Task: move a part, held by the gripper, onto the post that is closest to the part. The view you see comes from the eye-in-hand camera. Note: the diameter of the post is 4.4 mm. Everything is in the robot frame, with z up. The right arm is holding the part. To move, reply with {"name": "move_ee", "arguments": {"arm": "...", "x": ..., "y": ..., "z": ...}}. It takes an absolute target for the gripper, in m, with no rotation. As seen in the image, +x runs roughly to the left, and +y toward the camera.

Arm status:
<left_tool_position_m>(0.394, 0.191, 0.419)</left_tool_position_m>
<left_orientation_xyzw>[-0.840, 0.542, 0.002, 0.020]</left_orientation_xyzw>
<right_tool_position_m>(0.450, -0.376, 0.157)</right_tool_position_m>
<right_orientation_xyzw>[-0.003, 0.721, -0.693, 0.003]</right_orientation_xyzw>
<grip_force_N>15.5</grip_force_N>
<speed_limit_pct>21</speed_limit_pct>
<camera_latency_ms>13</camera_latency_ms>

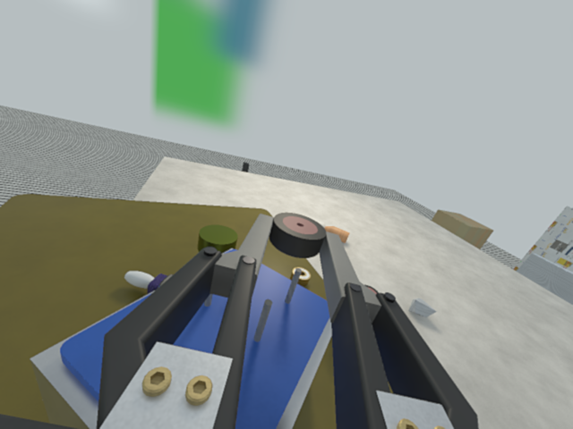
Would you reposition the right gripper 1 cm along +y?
{"name": "move_ee", "arguments": {"arm": "right", "x": 0.450, "y": -0.366, "z": 0.157}}
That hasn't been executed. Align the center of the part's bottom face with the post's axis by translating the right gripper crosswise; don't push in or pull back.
{"name": "move_ee", "arguments": {"arm": "right", "x": 0.440, "y": -0.380, "z": 0.157}}
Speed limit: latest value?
21%
